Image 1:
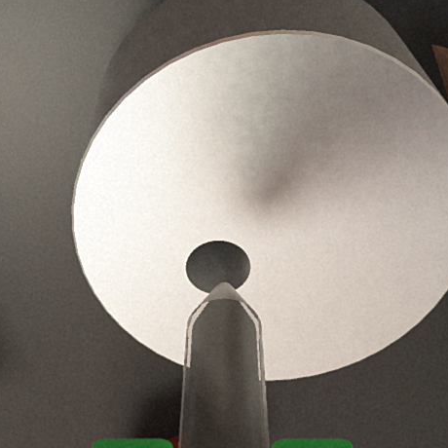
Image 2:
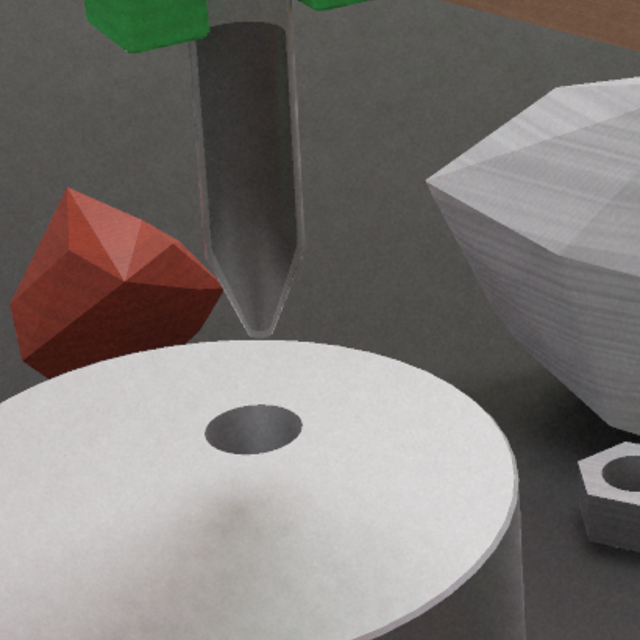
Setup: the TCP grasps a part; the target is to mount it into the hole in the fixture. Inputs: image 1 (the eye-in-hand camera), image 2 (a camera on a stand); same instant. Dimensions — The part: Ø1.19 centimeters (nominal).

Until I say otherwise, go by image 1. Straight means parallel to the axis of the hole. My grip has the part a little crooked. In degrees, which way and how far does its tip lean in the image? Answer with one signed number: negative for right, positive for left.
-2°

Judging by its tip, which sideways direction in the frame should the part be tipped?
Left

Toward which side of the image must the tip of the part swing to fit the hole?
Left

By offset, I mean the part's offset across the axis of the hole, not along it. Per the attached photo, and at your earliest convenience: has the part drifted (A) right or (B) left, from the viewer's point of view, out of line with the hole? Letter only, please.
A

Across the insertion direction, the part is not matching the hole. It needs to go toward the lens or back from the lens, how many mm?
Back from the lens, 7.2 mm.

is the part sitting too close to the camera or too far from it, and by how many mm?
too close to the camera, 7.2 mm

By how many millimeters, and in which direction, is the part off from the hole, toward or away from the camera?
7.2 mm toward the camera
